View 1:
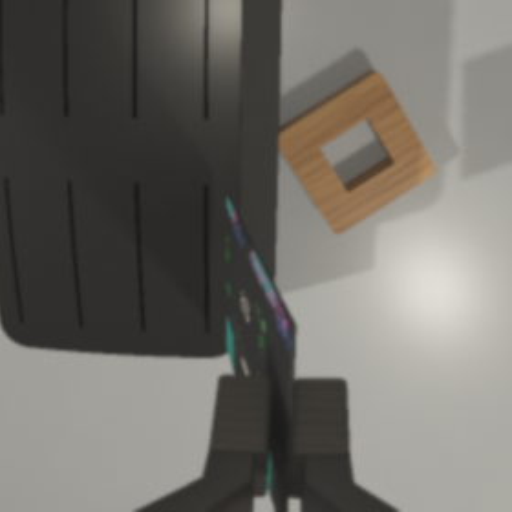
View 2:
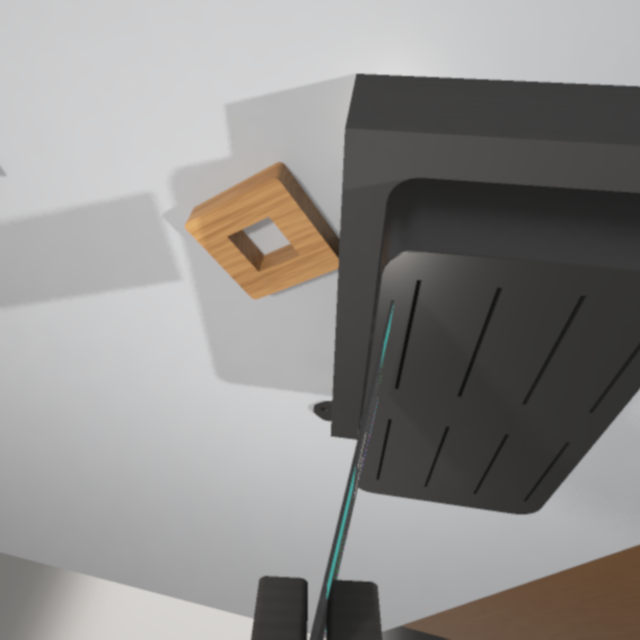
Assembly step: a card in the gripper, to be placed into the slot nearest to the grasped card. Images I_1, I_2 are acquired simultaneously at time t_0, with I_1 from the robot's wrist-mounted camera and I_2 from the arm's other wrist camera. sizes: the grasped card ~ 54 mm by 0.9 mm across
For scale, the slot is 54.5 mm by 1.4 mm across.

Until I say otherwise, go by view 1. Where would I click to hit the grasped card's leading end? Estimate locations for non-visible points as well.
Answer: x=228, y=276

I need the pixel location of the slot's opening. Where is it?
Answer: x=206, y=263

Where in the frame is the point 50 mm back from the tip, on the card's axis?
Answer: x=255, y=355

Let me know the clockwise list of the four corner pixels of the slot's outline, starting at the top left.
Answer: x=203, y=187, x=208, y=187, x=209, y=331, x=205, y=331

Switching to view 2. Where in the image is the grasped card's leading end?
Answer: x=383, y=357

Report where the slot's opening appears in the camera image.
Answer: x=406, y=341

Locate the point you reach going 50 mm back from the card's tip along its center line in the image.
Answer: x=346, y=516

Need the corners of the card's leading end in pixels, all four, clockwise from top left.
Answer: x=390, y=302, x=393, y=303, x=377, y=399, x=375, y=399

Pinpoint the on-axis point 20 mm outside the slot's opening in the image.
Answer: x=405, y=393

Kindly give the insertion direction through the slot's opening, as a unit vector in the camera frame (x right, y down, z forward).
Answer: [0.16, -0.71, 0.68]

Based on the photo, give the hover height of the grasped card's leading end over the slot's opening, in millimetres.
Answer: 8 mm

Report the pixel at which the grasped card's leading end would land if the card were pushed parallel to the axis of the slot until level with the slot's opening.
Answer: x=384, y=336

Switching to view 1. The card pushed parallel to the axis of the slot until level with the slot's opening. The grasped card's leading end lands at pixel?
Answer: x=228, y=265

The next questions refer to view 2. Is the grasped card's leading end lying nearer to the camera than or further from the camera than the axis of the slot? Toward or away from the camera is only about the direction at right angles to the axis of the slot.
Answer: nearer

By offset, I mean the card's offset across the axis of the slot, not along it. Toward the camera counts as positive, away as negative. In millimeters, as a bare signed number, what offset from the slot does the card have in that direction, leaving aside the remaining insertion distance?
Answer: 2

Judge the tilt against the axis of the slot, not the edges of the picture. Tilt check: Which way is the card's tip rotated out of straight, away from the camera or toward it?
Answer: The tip is rotated 1.8° toward the camera.

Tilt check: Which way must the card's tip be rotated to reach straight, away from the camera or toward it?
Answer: The tip must be rotated 1.8° away from the camera.

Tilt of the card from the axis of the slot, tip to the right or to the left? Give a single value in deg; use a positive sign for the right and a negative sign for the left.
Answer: +7.7

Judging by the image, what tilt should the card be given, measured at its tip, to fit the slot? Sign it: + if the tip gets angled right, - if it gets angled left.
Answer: -7.7°

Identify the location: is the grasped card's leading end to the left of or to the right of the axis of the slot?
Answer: left

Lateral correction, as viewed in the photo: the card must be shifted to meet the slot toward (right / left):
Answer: Right
